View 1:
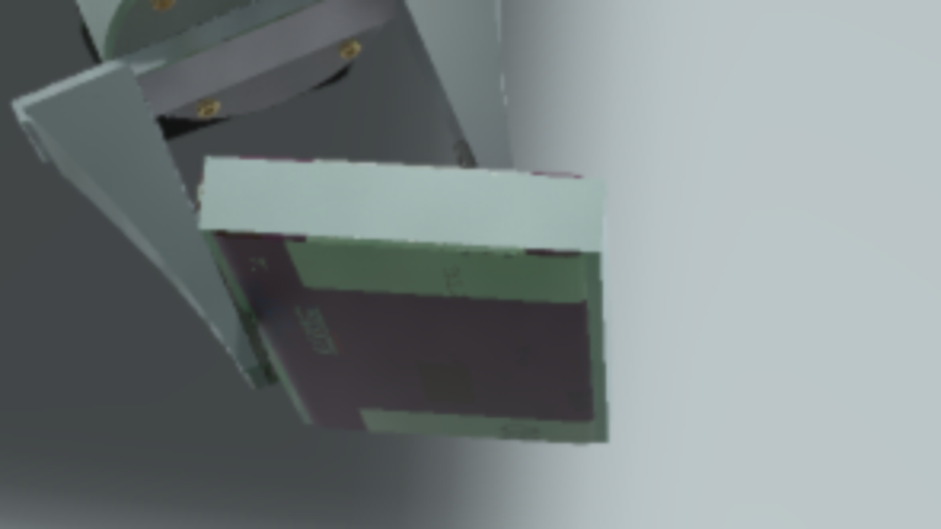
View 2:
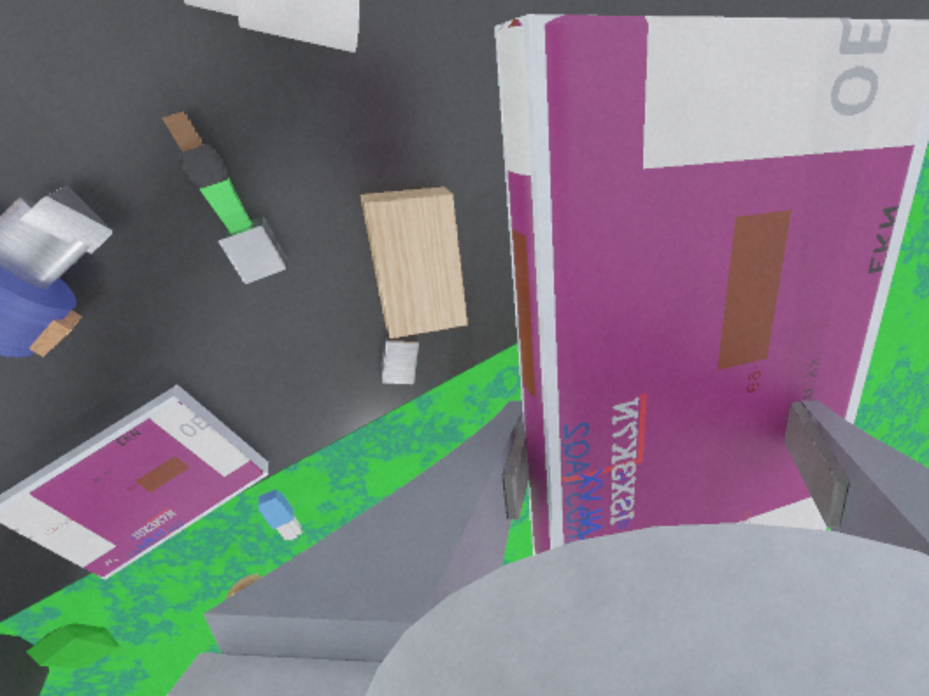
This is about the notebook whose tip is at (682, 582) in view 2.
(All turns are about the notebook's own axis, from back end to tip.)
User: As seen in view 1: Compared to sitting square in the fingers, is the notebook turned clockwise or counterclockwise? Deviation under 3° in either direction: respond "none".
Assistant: clockwise

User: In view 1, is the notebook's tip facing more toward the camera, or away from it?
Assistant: toward
